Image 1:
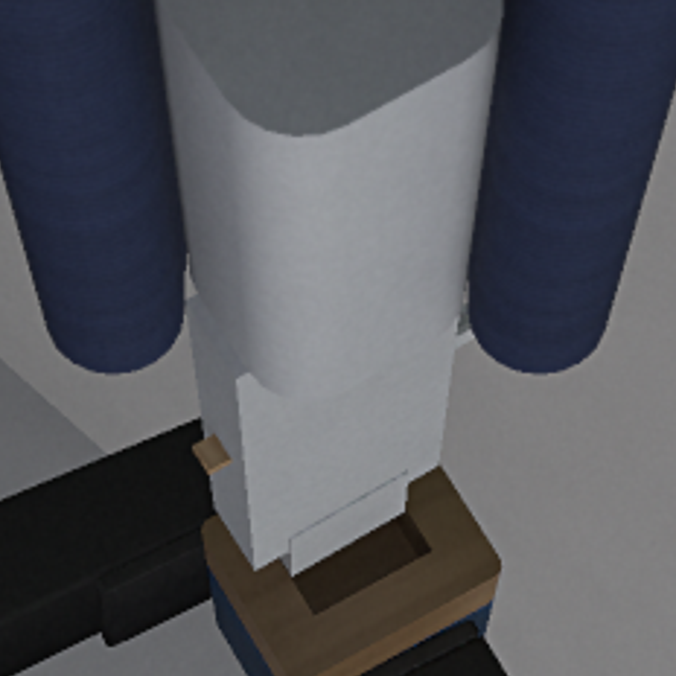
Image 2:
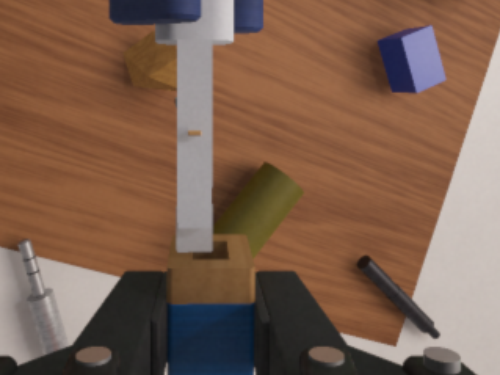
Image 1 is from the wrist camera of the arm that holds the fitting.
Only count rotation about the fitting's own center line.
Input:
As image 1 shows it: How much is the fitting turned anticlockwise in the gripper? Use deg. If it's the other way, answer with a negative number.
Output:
31

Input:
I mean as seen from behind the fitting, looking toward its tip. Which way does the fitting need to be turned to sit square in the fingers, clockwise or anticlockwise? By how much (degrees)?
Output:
Clockwise, 31°

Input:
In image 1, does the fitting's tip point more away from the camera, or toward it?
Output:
Away
